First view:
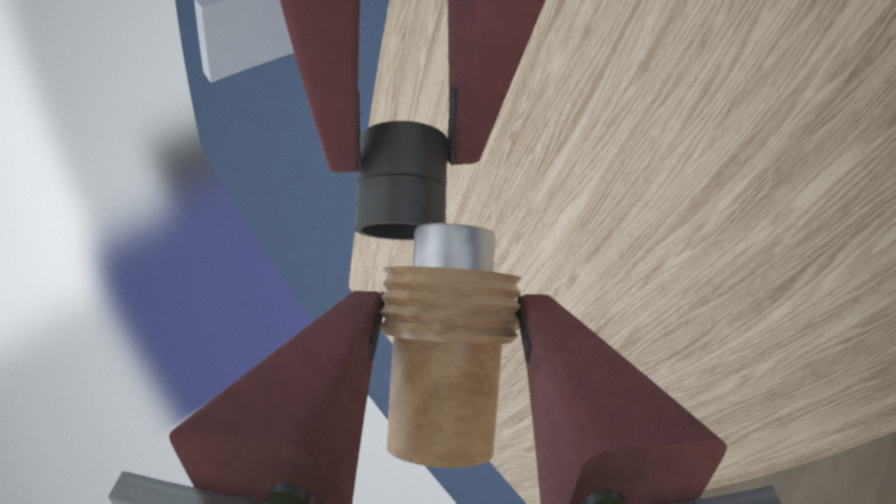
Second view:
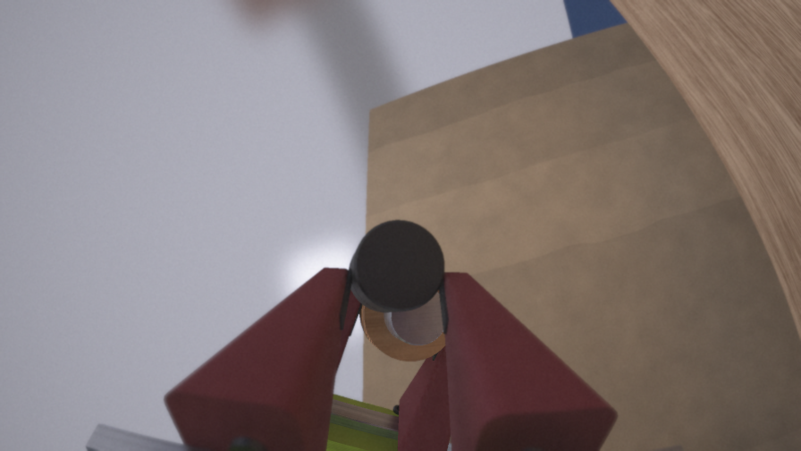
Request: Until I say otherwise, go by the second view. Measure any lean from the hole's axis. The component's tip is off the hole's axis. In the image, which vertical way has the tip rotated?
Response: Down

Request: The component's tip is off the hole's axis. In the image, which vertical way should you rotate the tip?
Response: Up

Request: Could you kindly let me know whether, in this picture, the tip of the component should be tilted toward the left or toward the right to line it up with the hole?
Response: The tip should be tilted toward the left.

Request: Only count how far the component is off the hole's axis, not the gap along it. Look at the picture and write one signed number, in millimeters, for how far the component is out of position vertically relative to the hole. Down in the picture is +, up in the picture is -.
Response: +12 mm

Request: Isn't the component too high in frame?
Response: No

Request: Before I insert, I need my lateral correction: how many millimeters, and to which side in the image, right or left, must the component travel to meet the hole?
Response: 10 mm, left
